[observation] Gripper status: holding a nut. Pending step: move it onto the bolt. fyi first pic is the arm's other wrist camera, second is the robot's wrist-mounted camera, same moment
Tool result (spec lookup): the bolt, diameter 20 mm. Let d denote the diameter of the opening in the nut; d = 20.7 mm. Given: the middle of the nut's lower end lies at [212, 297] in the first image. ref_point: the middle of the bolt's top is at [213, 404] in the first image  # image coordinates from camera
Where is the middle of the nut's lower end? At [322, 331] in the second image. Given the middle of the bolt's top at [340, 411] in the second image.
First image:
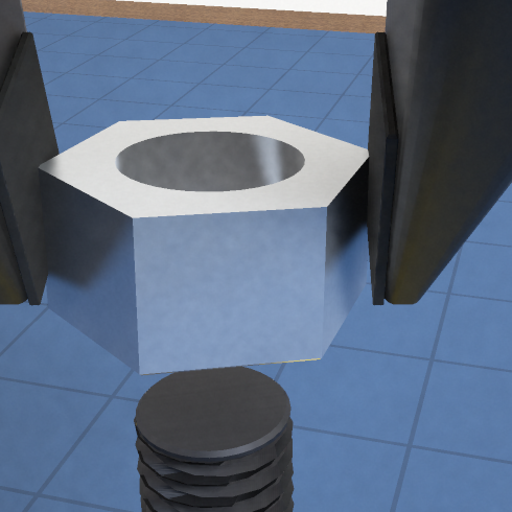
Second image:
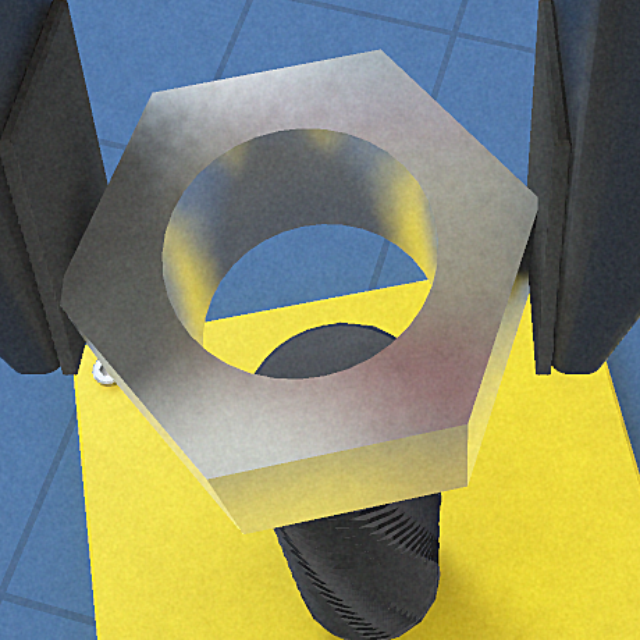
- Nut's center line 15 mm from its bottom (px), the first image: [211, 176]
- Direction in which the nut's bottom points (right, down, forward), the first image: [-0.02, 0.93, 0.36]
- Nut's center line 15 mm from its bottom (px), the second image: [303, 259]
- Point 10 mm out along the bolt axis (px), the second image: [333, 372]
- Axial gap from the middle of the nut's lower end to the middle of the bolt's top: 15.9 mm
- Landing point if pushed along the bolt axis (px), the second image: [334, 398]
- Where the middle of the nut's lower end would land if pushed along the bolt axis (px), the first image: [217, 411]
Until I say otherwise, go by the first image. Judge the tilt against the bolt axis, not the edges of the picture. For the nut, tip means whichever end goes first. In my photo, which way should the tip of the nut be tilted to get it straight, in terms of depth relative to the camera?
Away from the camera
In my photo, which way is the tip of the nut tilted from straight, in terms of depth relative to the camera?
Toward the camera
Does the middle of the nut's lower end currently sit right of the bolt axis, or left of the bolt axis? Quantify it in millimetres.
Right, 0.4 mm
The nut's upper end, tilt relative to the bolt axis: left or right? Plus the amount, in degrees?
Right, 1 degree
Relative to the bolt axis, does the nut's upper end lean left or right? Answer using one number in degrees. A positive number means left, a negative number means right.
-1
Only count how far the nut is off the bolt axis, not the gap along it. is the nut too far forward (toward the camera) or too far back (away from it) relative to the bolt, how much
too far forward, 1.4 mm
